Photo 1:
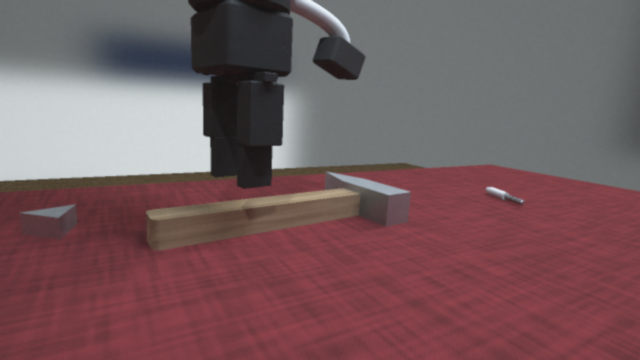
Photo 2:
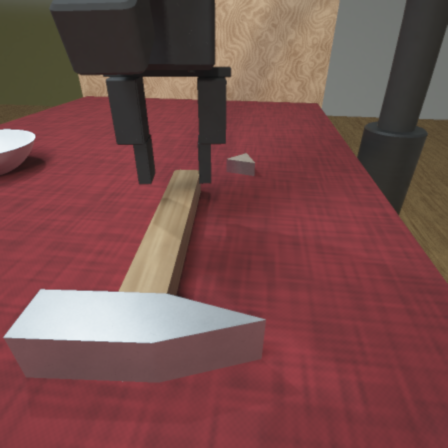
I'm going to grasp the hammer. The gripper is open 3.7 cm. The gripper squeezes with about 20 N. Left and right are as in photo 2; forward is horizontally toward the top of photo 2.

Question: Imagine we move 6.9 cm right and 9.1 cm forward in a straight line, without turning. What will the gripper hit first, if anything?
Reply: Nothing
